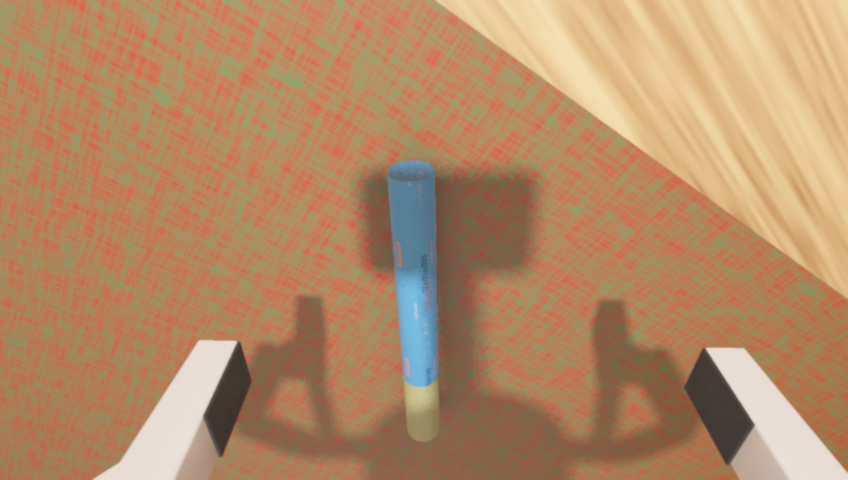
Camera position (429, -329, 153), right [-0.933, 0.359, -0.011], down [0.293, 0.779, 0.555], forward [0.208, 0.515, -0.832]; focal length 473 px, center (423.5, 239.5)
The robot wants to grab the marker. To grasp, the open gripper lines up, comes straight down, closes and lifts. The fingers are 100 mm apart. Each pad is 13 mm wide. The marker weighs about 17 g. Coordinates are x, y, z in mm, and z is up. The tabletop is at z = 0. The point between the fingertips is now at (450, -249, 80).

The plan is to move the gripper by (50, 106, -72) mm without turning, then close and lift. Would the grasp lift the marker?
Yes
